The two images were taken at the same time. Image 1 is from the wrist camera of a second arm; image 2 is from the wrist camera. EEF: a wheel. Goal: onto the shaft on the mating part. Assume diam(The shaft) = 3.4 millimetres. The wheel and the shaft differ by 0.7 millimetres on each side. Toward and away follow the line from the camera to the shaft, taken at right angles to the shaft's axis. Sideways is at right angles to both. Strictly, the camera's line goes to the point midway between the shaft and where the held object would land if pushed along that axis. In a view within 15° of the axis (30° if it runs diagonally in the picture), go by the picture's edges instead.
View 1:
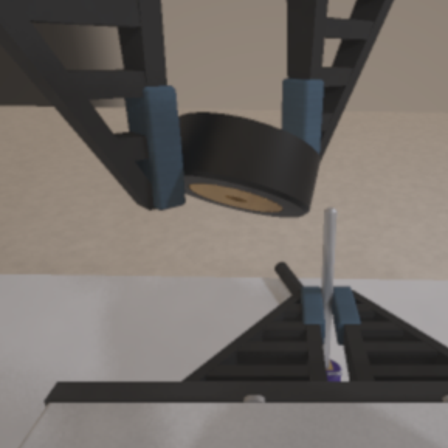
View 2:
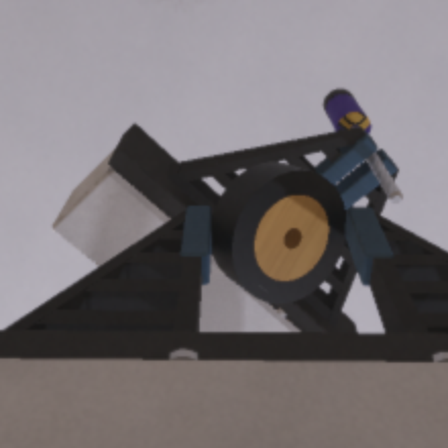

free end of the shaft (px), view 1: (330, 208)
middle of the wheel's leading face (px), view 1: (236, 199)
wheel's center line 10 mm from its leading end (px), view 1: (247, 150)
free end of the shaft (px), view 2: (397, 199)
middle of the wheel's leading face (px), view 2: (265, 224)
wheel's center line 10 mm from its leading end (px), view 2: (290, 237)
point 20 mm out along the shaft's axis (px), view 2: (422, 241)
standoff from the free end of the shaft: 9.5 mm
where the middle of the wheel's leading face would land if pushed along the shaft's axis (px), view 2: (263, 205)
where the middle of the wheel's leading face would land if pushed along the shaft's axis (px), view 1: (238, 244)
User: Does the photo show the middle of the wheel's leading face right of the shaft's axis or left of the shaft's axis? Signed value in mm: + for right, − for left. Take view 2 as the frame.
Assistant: -30.7
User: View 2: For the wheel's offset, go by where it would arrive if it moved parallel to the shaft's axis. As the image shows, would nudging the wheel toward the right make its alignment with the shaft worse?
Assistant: No
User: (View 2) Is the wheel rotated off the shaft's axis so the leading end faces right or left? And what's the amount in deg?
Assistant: left, 30.5 degrees
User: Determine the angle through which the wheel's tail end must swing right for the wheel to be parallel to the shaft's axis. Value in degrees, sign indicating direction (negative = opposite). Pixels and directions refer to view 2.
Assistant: -30.5
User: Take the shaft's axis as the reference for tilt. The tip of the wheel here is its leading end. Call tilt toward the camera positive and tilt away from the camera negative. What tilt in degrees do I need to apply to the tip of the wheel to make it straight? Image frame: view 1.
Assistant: -28.1°
